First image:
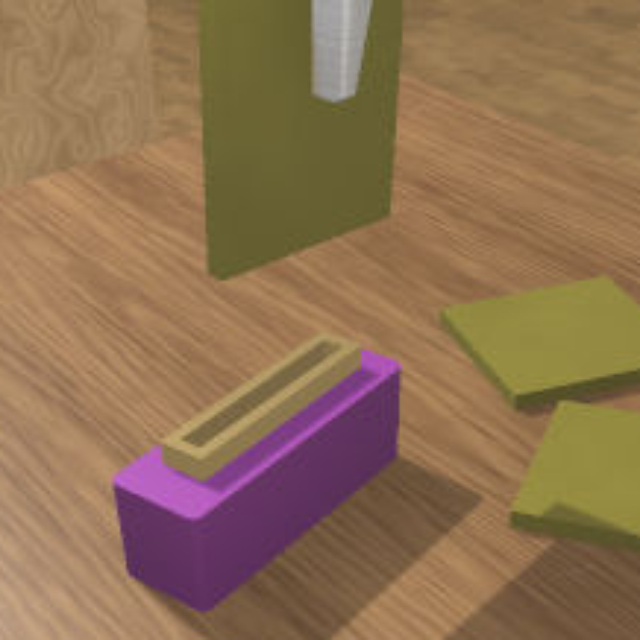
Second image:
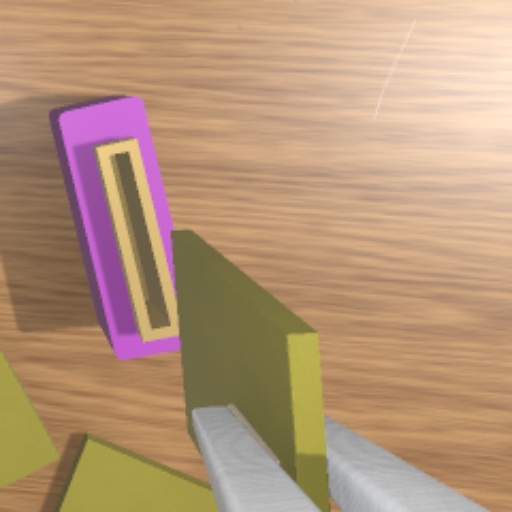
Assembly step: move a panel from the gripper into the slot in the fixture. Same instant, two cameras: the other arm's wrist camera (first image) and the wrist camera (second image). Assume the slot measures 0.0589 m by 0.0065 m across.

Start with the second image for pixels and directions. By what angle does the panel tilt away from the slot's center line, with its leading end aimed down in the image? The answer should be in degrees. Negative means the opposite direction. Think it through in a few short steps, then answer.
Leading end at x=188, y=331
50 mm back along its center line: x=282, y=451
If it were straight, that would be at x=278, y=434
The difference has a component of 16.6 px down in the image
At about 5.1 px/mm, that's 16.6 / 5.1 = 3.3 mm
Its tail end leans asin(3.3 / 50) = 4° that way, so its leading end points up in the image
=> -4

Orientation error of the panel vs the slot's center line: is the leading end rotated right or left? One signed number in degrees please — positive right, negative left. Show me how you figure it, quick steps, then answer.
Leading end at x=188, y=331
50 mm back along its center line: x=282, y=451
If it were straight, that would be at x=278, y=434
The difference has a component of 4.5 px right
At about 5.38 px/mm, that's 4.5 / 5.38 = 0.8 mm
Its tail end leans asin(0.8 / 50) = 1° that way, so its leading end points left
=> -1

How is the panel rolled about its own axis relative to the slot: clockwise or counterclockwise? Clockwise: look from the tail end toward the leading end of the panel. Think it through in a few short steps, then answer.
Across its leading end, its midline runs from x=178, y=332 to x=198, y=331
Matched to the slot, that would run from x=179, y=333 to x=198, y=329
So it's rolled about 7° clockwise
=> Clockwise

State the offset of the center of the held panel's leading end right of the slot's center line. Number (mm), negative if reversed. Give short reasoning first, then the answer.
Leading end at x=188, y=331, slot at x=140, y=240
Gap along the axis ≈ 31.9 mm
Pushed straight in, it lands at x=154, y=292
Its miss has a component of 14.6 px right
Scale that way ≈ 3.13 px/mm
Offset = 14.6 / 3.13 = 4.7 mm
=> 4.7

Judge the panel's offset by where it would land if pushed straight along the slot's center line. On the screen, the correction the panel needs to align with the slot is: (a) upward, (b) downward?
(a) upward
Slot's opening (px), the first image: x=265, y=390
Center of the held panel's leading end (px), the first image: x=302, y=244
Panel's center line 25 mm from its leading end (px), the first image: x=304, y=138
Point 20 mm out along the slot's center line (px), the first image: x=261, y=319
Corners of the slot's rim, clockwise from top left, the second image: x=109, y=155, x=128, y=151, x=171, y=325, x=151, y=329
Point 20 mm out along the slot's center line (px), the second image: x=158, y=257
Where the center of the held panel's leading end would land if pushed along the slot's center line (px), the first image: x=305, y=360
